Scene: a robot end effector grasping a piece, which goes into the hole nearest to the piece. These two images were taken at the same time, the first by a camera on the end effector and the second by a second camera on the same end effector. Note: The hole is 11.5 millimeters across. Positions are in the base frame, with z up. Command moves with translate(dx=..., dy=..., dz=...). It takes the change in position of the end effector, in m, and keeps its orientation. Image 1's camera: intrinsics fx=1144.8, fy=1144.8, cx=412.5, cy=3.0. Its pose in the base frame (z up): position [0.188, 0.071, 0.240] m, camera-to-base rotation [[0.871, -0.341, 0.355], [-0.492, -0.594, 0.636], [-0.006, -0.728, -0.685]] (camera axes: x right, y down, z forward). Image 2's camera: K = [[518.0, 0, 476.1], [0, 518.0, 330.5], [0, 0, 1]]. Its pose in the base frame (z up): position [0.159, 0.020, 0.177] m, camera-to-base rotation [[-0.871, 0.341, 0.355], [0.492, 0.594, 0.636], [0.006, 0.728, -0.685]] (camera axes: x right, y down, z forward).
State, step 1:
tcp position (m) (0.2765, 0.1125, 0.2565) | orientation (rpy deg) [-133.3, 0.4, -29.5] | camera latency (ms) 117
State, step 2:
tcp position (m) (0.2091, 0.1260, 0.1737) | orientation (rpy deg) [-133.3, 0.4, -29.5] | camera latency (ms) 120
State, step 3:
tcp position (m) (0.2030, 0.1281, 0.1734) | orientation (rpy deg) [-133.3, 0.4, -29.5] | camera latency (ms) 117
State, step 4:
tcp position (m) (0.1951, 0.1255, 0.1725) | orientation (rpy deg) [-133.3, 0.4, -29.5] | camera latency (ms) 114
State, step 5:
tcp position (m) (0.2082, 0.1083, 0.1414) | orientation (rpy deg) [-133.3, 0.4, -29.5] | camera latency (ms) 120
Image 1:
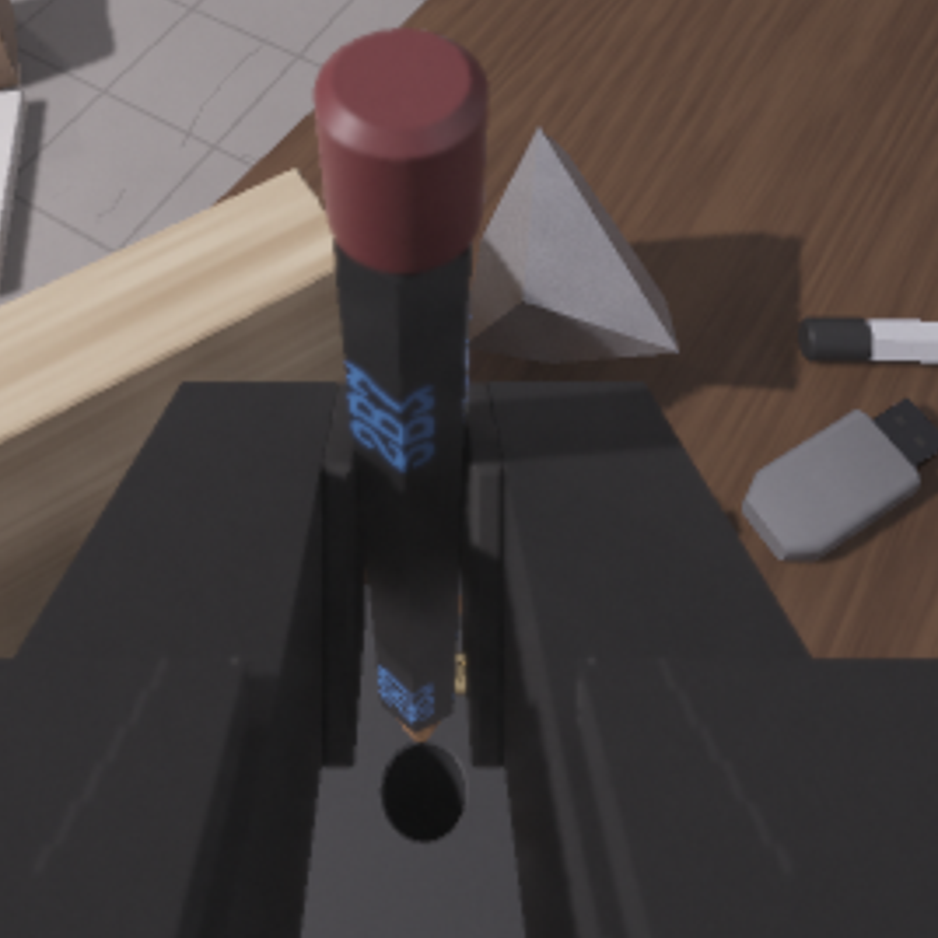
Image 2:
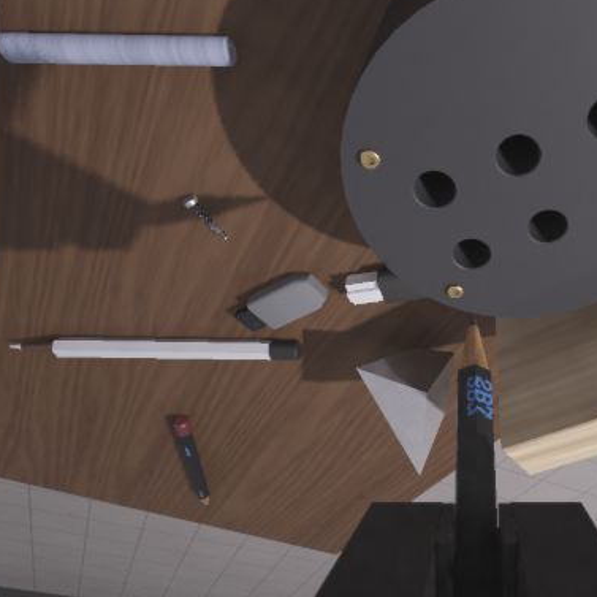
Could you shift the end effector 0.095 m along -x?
translate(dx=-0.0950, dy=0.0000, dz=0.0000)
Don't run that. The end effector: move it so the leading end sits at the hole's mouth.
translate(dx=0.0008, dy=0.0004, dz=-0.0267)
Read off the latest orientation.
[-133.3, 0.4, -29.5]
